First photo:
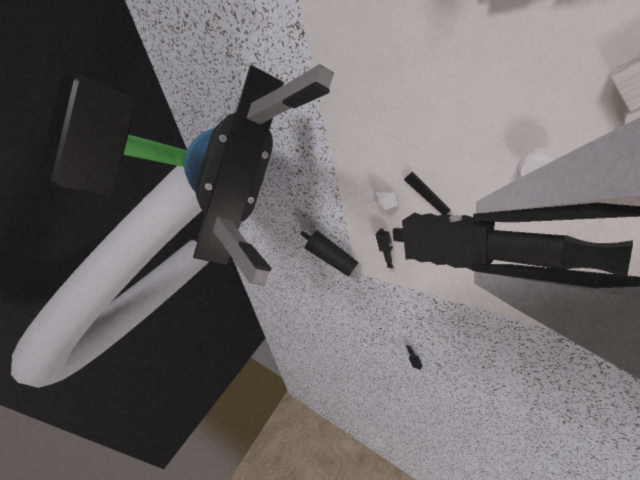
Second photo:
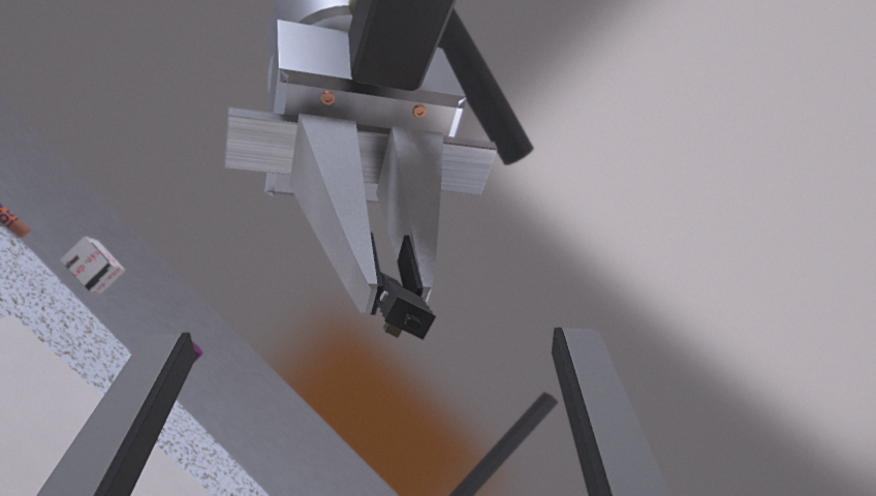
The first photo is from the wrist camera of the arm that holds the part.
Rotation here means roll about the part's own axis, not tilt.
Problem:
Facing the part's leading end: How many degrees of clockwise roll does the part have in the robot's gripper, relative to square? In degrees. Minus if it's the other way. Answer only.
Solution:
22
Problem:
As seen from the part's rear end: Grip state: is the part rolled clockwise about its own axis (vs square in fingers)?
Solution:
no
